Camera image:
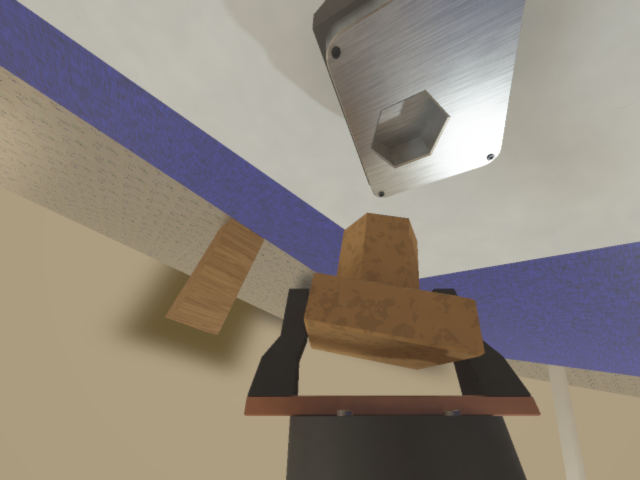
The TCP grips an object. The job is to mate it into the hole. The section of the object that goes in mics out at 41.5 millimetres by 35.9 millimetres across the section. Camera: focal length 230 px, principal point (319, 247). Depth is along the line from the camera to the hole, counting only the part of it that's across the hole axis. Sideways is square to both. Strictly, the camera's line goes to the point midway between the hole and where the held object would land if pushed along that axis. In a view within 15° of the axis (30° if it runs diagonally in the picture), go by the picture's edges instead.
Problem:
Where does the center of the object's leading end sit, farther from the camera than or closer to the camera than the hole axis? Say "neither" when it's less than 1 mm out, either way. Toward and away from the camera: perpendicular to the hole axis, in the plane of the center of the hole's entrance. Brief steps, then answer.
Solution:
Leading end at (380, 235), hole at (407, 134)
Gap along the axis ≈ 45.7 mm
Pushed straight in, it lands at (369, 185)
Its miss has a component of 32.1 px farther from the camera
Scale that way ≈ 1.33 px/mm
Offset = 32.1 / 1.33 = 24.1 mm
So: Farther
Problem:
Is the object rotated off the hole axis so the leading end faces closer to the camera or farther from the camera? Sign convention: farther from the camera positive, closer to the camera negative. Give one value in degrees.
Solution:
0
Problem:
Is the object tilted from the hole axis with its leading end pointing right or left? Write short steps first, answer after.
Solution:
Leading end at (380, 235)
50 mm back along its center line: (374, 324)
If it were straight, that would be at (398, 322)
The difference has a component of 23.2 px left
At about 2.25 px/mm, that's 23.2 / 2.25 = 10.3 mm
Its back end leans asin(10.3 / 50) = 12° that way, so its leading end points right
So: Right
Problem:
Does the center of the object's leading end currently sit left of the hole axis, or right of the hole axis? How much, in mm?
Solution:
30.3 mm left
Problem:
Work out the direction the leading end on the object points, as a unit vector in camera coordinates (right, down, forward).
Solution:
[0.18, -0.83, 0.52]
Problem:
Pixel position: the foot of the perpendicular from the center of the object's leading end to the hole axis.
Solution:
(431, 184)
